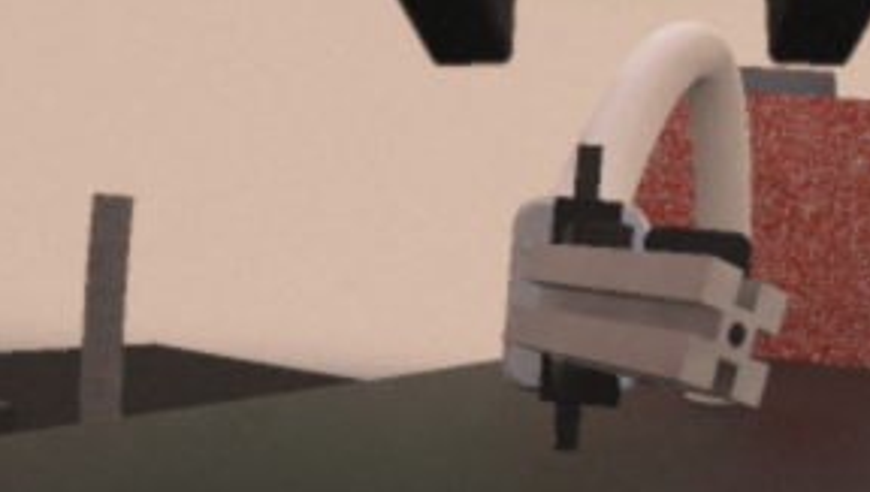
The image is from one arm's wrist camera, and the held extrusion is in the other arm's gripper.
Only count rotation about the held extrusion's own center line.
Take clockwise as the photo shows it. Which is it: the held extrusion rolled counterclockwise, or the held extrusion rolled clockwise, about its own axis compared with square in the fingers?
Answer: Clockwise

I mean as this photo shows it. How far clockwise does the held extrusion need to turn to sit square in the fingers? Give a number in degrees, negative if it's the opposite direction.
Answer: -15

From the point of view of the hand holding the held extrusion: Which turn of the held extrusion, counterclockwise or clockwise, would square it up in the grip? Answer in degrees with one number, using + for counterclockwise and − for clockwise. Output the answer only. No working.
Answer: -15

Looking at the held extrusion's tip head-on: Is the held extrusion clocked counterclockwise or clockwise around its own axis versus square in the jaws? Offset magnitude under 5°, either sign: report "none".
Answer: Clockwise
